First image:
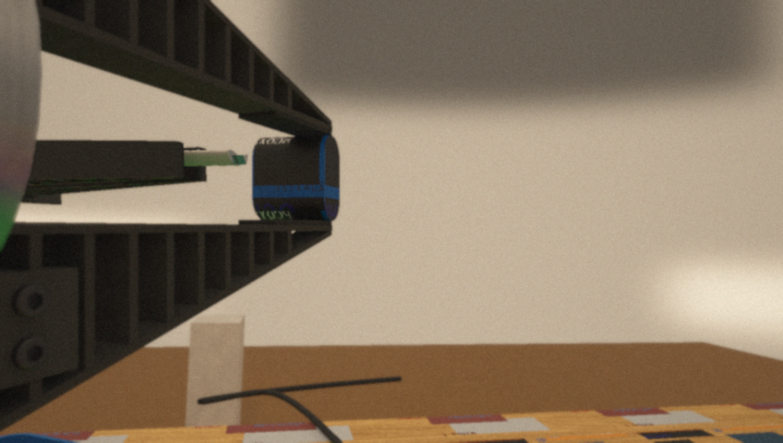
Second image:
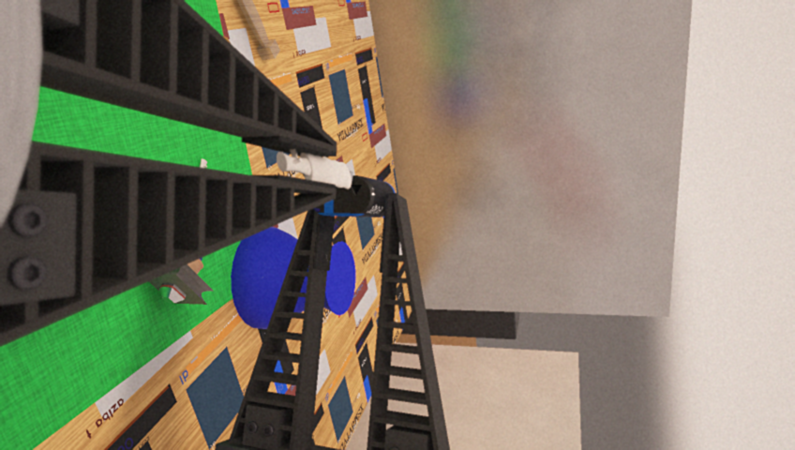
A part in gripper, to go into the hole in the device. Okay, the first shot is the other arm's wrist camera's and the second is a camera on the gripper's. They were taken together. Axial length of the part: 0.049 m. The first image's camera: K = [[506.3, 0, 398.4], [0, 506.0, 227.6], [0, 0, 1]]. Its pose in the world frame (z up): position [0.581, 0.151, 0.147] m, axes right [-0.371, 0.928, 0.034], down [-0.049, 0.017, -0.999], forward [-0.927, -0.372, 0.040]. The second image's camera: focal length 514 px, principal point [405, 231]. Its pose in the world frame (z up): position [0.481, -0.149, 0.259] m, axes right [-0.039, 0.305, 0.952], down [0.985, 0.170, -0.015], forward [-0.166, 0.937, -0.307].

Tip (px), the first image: [245, 157]
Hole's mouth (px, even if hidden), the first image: [265, 160]
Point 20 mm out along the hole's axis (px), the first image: [215, 162]
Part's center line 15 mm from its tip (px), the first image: [209, 158]
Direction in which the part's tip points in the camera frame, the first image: [0.98, 0.02, -0.20]
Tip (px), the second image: [349, 176]
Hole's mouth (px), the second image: [355, 188]
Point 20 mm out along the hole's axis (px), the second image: [333, 184]
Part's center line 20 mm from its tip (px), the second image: [326, 171]
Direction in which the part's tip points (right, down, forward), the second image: [0.31, -0.01, 0.95]
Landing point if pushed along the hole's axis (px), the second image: [360, 178]
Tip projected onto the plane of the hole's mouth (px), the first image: [270, 157]

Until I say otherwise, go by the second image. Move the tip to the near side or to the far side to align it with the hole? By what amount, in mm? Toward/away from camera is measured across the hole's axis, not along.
1.2 mm to the far side

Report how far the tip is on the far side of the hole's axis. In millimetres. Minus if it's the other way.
-1.2

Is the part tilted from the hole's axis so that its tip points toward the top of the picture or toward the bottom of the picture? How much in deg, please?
0 degrees

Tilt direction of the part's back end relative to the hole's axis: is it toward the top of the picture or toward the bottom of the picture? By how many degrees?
0 degrees

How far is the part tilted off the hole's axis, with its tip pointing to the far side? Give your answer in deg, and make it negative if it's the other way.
+1

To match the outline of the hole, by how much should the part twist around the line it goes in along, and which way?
Clockwise, 19°.

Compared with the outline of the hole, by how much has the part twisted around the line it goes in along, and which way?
Anticlockwise, 19°.

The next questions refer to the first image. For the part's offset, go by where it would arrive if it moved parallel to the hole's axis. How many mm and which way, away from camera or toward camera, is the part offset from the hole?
4.0 mm away from the camera.

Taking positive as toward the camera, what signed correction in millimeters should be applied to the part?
+4.0 mm
